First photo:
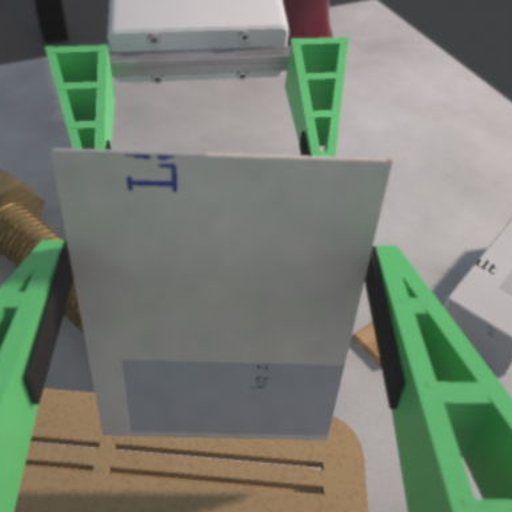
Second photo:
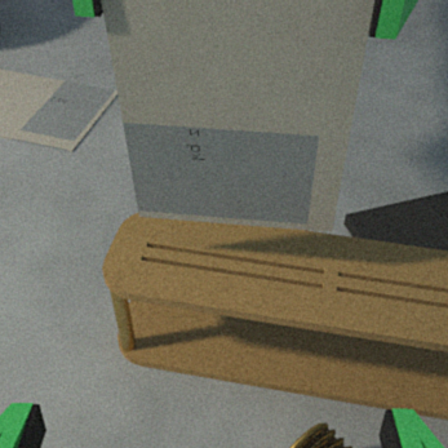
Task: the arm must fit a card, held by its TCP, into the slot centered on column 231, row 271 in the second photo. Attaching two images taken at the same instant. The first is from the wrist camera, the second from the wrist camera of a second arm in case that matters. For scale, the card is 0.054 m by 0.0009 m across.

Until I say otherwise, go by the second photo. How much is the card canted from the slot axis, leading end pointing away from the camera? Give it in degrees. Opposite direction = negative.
2.2
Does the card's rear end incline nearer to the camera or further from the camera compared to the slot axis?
Nearer
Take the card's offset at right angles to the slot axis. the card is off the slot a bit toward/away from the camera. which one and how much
away, 2.8 mm
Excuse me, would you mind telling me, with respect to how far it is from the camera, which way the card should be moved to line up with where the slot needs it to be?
Nearer the camera
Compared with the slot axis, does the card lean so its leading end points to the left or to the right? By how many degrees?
Right, 1.3 degrees
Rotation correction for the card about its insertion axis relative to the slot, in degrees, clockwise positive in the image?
+4.4
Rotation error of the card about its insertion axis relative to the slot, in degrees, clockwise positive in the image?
-4.4
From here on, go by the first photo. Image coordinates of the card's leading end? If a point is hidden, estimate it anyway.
(215, 436)
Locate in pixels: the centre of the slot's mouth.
(217, 456)
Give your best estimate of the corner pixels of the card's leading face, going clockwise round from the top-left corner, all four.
(109, 432), (320, 437), (321, 440), (108, 436)
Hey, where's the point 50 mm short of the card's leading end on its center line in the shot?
(218, 302)
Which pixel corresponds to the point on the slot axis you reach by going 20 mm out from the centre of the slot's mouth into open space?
(217, 418)
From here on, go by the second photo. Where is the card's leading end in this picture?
(234, 223)
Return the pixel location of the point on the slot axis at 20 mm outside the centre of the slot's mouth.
(232, 221)
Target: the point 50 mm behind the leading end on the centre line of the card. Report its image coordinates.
(234, 53)
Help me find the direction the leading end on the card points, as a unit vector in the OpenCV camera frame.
[0.00, 0.61, 0.79]
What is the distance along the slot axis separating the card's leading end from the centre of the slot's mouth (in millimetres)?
16.6 mm
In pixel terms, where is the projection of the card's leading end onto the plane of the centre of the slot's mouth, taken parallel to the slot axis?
(233, 265)
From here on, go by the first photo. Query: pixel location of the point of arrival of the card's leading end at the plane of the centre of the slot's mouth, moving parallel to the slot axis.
(215, 467)
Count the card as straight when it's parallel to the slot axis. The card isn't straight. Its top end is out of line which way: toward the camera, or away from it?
away
